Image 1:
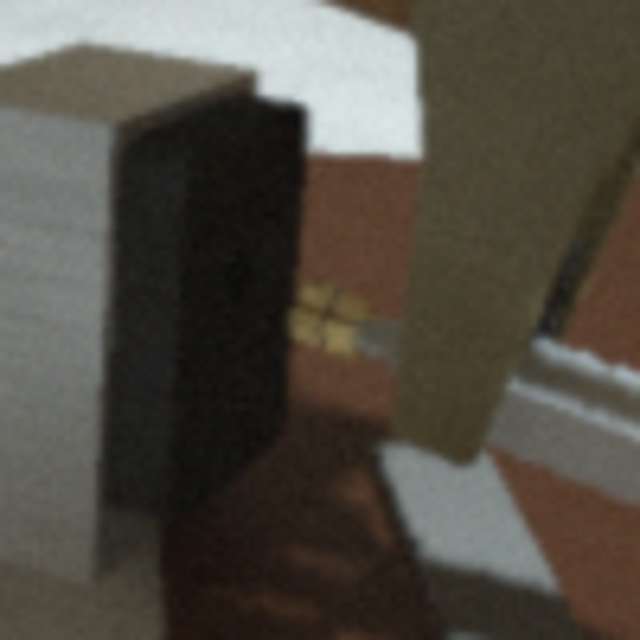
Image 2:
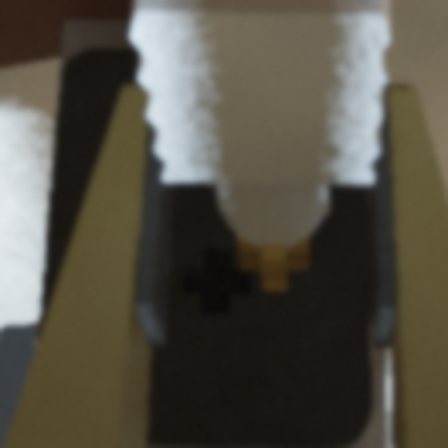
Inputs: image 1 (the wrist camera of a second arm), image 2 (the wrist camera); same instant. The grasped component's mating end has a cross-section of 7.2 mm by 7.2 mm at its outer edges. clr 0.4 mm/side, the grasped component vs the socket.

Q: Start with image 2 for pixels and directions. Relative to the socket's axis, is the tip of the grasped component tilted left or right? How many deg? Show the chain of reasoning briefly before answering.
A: Tip at (275, 260)
30 mm back along its center line: (268, 128)
If it were straight, that would be at (264, 183)
The difference has a component of 2.7 px right
At about 11.69 px/mm, that's 2.7 / 11.69 = 0.2 mm
Its rear end leans asin(0.2 / 30) = 0° that way
So: 0 deg
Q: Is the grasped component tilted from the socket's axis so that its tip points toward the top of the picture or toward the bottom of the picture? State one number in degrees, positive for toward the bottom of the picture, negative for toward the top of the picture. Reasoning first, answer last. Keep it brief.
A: Tip at (275, 260)
30 mm back along its center line: (268, 128)
If it were straight, that would be at (264, 183)
The difference has a component of 56.4 px toward the top of the picture
At about 11.02 px/mm, that's 56.4 / 11.02 = 5.1 mm
Its rear end leans asin(5.1 / 30) = 10° that way, so its tip points toward the bottom of the picture
So: 10
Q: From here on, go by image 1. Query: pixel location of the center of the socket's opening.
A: (239, 274)
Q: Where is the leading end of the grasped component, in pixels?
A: (301, 306)
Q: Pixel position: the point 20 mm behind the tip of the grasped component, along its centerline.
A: (451, 365)
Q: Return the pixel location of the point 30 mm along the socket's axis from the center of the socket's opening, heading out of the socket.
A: (463, 319)
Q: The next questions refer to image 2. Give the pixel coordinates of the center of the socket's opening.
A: (217, 281)
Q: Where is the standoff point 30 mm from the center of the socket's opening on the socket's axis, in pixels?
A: (193, 217)
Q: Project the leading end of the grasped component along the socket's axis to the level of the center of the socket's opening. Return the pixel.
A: (278, 281)
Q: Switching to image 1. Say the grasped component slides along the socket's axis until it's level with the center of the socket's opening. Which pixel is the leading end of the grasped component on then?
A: (215, 289)
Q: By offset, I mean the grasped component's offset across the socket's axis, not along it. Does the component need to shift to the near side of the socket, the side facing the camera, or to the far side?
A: far
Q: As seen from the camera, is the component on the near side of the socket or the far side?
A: near
